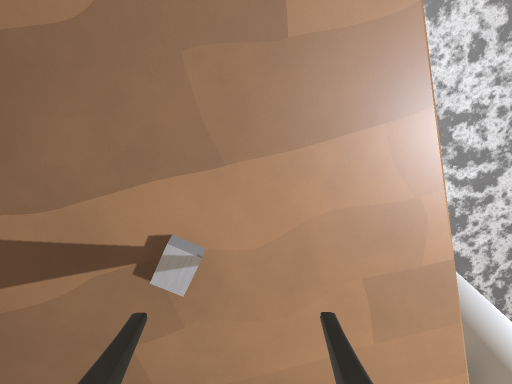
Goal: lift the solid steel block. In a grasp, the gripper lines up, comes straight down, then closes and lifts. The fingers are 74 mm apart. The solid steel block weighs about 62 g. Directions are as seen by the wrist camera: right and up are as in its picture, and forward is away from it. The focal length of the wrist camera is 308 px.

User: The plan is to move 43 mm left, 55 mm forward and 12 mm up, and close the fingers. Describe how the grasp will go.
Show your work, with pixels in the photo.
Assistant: Open fingertips: (108, 260) and (229, 259)
Their height above the table: 8 mm
Way in: clear.
The fingers overlap it by 4 mm from their tips.
Width at the pads: 24 mm
Once gripped, the pads press on it about 20° from head-on.
Weight: about 62 g
Center of mass: (177, 265), 6 mm horizontally from the middle of where it's gripped
The pads can hold that.
Answer: It's held firmly, and lifts cleanly.

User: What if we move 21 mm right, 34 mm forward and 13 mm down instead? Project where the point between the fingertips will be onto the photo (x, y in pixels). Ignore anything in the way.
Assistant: (276, 313)

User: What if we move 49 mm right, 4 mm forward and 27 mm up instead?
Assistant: (344, 251)
